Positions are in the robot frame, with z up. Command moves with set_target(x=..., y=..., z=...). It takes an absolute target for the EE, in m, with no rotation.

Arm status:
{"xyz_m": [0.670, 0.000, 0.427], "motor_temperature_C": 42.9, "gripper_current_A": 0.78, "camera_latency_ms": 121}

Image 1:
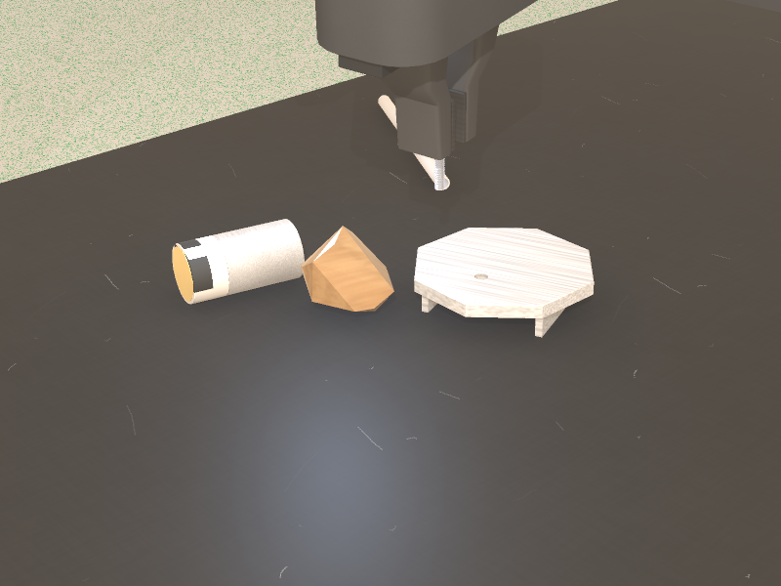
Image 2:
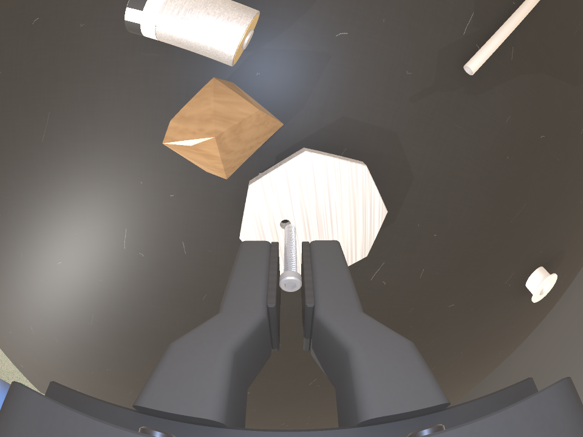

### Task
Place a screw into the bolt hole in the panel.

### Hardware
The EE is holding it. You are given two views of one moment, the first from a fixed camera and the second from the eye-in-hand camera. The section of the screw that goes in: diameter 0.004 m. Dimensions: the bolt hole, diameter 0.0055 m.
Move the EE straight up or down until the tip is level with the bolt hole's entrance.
set_target(x=0.670, y=0.000, z=0.393)
